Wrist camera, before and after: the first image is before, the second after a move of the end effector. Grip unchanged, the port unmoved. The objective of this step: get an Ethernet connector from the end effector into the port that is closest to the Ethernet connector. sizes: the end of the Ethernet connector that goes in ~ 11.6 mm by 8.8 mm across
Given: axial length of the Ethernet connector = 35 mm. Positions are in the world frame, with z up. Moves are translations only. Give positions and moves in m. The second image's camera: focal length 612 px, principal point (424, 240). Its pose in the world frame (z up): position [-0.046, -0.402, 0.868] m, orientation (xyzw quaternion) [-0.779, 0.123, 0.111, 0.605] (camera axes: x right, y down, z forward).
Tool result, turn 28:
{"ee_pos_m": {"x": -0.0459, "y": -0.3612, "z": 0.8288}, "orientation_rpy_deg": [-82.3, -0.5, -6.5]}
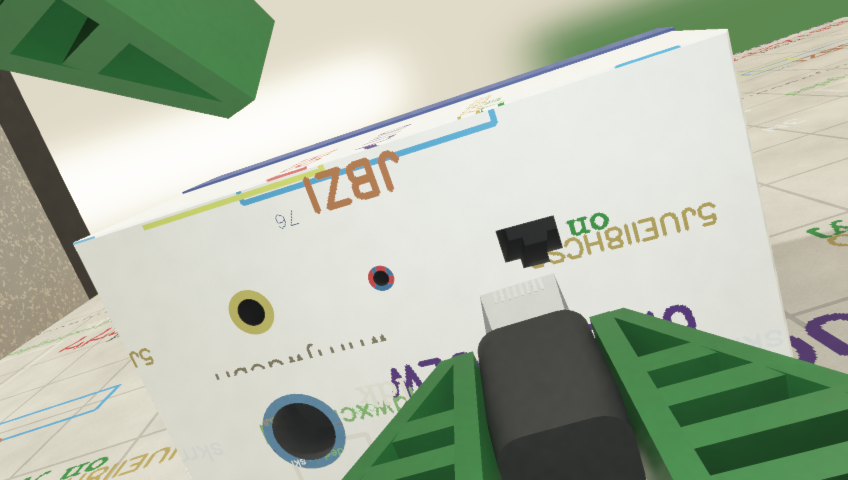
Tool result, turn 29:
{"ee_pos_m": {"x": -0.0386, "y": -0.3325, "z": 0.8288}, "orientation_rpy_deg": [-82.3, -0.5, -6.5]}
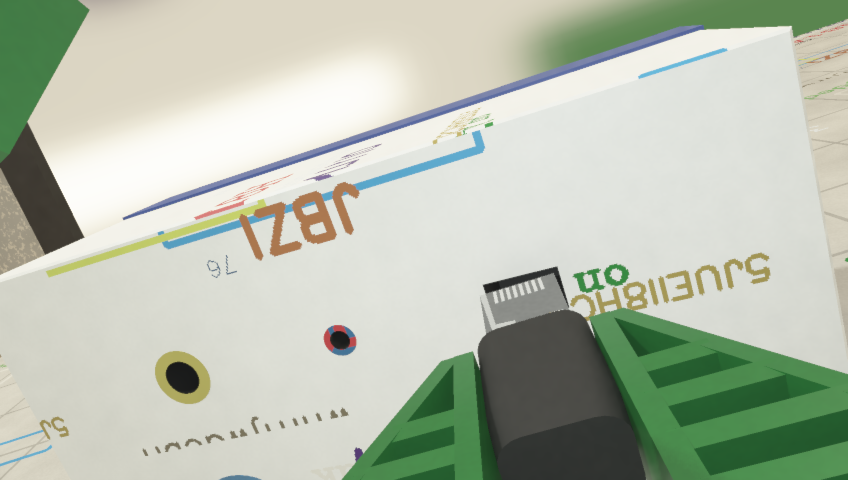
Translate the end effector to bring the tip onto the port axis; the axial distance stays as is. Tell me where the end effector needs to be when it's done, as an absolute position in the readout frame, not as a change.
{"x": -0.0385, "y": -0.3325, "z": 0.8275}
